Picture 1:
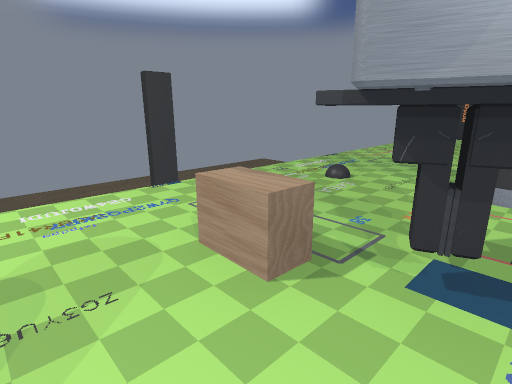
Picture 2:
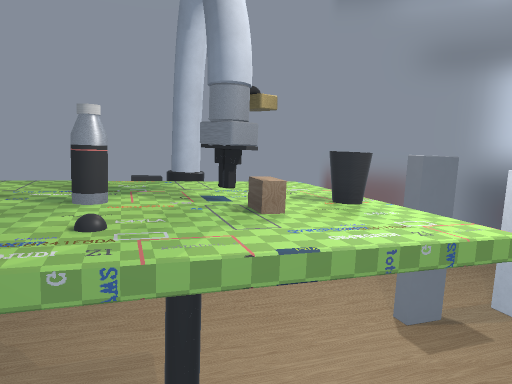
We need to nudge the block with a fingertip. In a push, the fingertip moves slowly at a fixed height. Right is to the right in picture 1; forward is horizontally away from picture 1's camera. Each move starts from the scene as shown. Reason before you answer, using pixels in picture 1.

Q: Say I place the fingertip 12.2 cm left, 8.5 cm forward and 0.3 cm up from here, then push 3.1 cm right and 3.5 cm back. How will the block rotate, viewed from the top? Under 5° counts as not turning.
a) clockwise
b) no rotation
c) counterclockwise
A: Center of mass: (251, 215)
Path: (199, 193) to (240, 209)
The line of the push goes through the center of mass.
That leaves almost no lever to turn it.
Answer: b

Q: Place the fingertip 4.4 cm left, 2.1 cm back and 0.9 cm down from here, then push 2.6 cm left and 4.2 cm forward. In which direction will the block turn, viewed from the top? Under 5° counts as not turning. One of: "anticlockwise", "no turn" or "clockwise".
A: Center of mass: (251, 215)
Path: (355, 294) to (280, 247)
Looking along the push, its line passes 0.2 cm right of the center of mass.
That leaves almost no lever to turn it.
Answer: no turn

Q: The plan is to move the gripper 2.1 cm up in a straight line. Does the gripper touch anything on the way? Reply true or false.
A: Path of the gripper's tip: (441, 249) to (448, 203)
Height above the table: 2.0 cm to 4.1 cm
Nothing is in the way.
Answer: false
